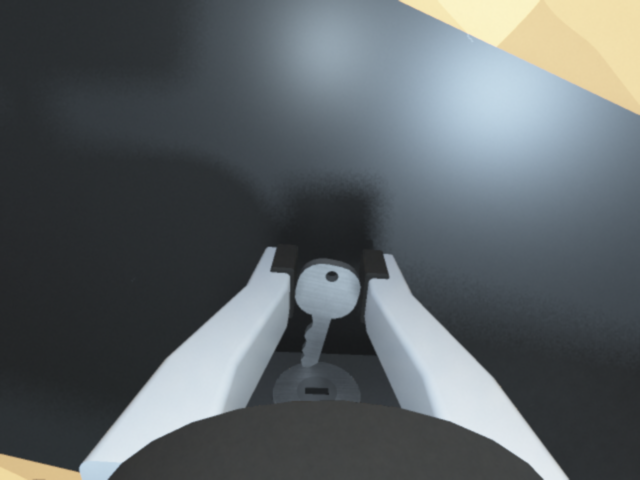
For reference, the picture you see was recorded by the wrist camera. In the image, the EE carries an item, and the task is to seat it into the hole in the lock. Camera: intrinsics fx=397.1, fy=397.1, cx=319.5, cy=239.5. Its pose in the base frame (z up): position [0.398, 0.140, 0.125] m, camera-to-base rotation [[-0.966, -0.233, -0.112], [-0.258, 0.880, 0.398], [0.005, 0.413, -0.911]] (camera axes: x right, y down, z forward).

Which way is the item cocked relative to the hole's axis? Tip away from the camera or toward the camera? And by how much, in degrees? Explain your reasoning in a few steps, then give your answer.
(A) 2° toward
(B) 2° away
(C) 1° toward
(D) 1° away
If it were straight, the item would be seen about 48° from end-on
It's seen about 46° from end-on
Its rear end leans 48 - 46 = 2° toward the camera, so its tip points away from the camera
Answer: B
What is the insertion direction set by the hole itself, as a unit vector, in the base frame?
[-0.20, 0.98, 0.00]
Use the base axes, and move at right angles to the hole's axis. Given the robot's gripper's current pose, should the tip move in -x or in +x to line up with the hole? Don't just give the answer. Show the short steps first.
Move right ≈ 4.4 mm, along [-0.98, -0.20, 0.03]
Move away from the camera ≈ -11.8 mm, along [-0.03, -0.01, -1.00]
x: 4.4 × -0.98 + -11.8 × -0.03 = -4.0 mm
Answer: -x
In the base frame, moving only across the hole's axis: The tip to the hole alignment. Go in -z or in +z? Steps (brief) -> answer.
Move right ≈ 4.4 mm, along [-0.98, -0.20, 0.03]
Move away from the camera ≈ -11.8 mm, along [-0.03, -0.01, -1.00]
z: 4.4 × 0.03 + -11.8 × -1.0 = 11.9 mm
Answer: +z
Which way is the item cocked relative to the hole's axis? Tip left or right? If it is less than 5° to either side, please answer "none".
Left
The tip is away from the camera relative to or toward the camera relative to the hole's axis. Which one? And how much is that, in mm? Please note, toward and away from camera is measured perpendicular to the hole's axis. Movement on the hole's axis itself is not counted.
11.8 mm away
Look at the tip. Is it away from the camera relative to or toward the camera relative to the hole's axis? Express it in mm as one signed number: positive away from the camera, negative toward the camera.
11.8
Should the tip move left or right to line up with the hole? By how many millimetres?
4.4 mm right
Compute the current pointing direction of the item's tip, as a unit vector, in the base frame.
[-0.03, 1.00, -0.05]
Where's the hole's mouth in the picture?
(316, 391)
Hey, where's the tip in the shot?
(305, 364)
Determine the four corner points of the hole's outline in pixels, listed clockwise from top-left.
(305, 387), (328, 388), (328, 394), (305, 394)
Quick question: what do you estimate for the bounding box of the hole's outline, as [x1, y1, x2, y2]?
[305, 387, 328, 394]
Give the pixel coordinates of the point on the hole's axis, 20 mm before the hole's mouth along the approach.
(320, 342)
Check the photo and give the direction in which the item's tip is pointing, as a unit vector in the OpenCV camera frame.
[-0.23, 0.87, 0.44]
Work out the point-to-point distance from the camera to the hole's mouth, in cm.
14.0 cm
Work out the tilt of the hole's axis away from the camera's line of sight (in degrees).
45
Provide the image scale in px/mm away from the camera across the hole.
2.3
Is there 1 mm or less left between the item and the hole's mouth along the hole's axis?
Yes
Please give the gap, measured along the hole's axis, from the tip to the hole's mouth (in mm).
0.4
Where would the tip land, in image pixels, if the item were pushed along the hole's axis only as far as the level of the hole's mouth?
(305, 365)
